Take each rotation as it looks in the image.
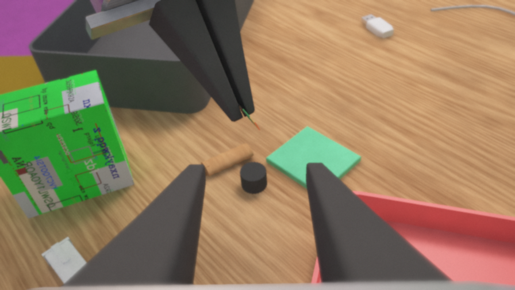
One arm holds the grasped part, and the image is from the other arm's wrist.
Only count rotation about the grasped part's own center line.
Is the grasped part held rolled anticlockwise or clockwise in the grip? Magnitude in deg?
Anticlockwise, 22°

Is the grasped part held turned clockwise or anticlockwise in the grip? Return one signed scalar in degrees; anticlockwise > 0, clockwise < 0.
22
